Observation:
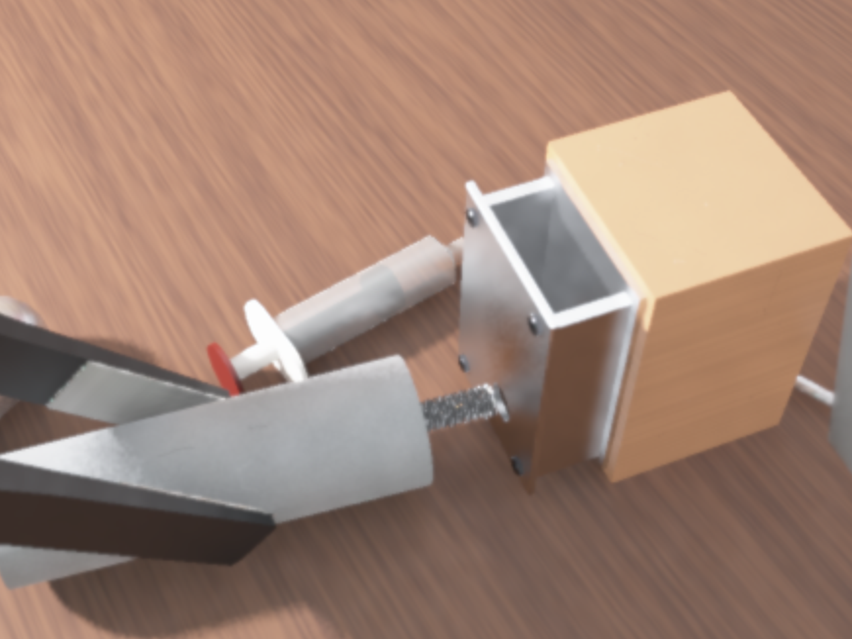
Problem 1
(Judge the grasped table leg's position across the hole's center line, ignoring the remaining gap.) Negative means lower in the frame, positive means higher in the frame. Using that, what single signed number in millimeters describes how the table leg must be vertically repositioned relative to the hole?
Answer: -1.1 mm

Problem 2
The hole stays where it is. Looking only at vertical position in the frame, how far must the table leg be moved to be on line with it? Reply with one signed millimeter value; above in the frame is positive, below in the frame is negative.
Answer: -1.1 mm

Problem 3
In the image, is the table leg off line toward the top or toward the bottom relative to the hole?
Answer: Toward the top

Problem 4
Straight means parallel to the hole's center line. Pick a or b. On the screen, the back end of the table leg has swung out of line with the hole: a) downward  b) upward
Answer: b

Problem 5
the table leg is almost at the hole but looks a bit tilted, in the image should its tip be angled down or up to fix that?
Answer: its tip should be angled up.

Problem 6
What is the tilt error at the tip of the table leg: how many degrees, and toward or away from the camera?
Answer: 3° toward the camera
